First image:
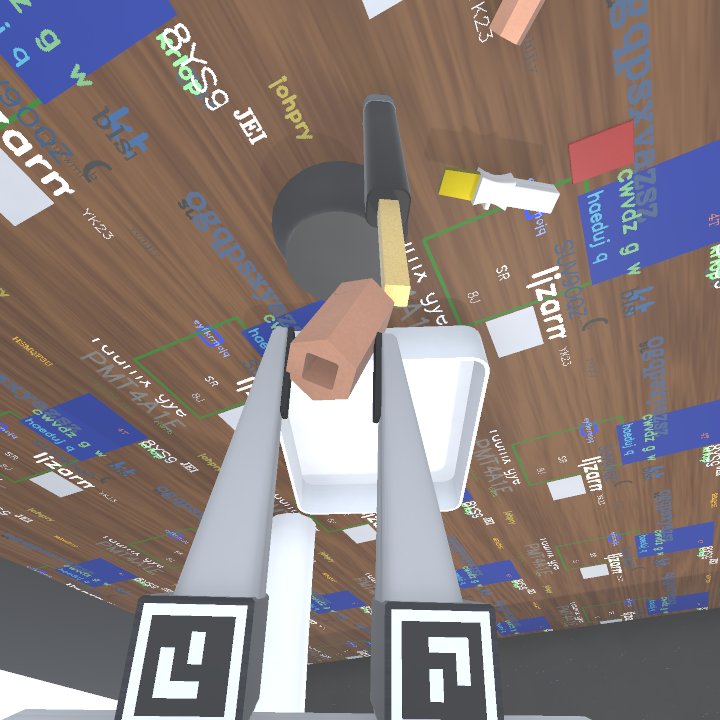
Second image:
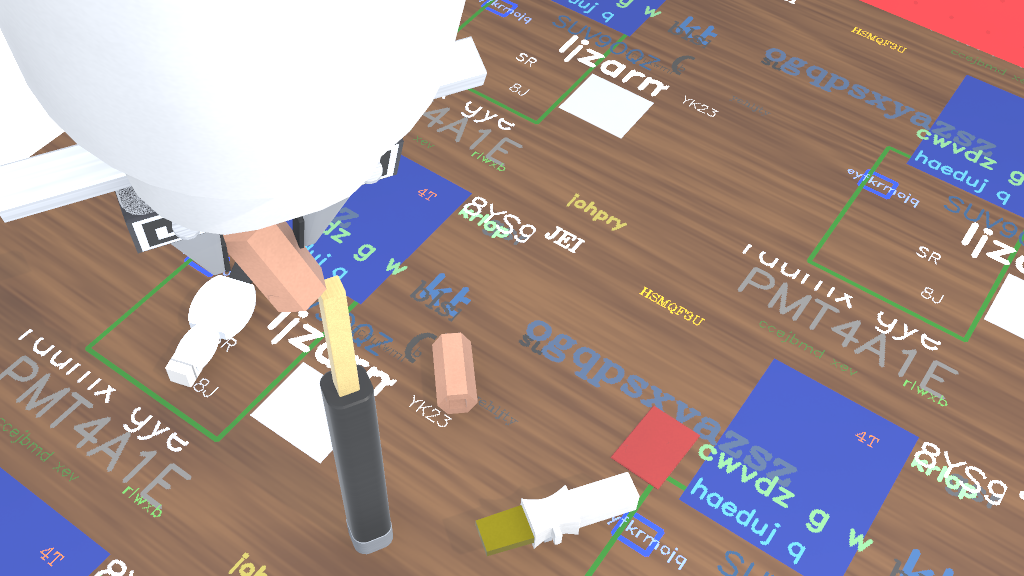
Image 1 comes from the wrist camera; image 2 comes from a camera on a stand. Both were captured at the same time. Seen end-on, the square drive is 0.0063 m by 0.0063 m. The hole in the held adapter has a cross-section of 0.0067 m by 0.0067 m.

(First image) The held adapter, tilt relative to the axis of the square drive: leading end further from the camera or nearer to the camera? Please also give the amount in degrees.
Further, 12°
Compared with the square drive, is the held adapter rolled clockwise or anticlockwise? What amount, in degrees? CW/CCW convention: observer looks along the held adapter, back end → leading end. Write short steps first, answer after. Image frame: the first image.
Across its leading end, its midline runs from [338, 296] to [390, 315]
Matched to the square drive, that would run from [338, 299] to [391, 312]
So it's rolled about 8° clockwise
Final answer: Clockwise, 8°
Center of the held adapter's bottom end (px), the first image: [364, 305]
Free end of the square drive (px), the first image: [396, 295]
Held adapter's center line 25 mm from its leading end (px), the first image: [327, 359]
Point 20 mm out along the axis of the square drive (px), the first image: [401, 350]
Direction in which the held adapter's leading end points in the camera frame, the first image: [0.31, -0.53, 0.79]
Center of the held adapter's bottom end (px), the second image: [300, 290]
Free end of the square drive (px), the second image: [330, 287]
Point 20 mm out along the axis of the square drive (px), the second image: [322, 237]
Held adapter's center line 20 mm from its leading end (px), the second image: [262, 242]
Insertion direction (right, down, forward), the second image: [-0.03, 0.61, 0.79]
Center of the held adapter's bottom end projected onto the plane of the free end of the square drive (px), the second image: [302, 299]
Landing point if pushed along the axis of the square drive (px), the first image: [364, 296]
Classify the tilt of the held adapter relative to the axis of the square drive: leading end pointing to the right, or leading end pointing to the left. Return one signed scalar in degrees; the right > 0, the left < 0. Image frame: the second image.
+20
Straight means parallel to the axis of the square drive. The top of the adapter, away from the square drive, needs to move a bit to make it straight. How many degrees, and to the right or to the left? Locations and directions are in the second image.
20° to the right
